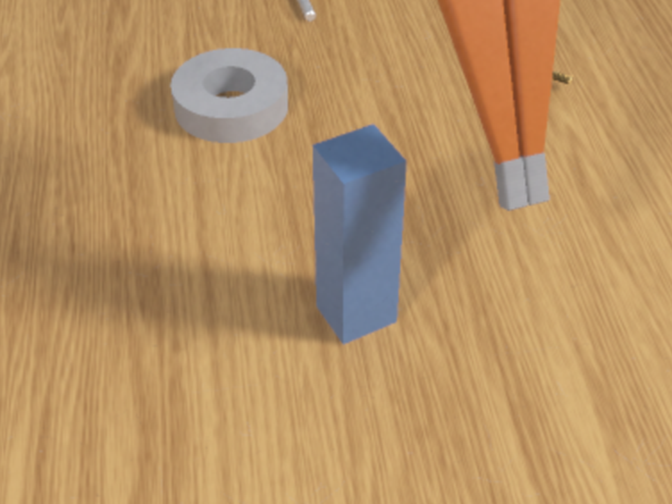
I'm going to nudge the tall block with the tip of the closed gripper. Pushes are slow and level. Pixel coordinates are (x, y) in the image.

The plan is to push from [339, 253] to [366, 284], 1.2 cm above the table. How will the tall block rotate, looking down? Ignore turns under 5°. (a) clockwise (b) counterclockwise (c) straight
a
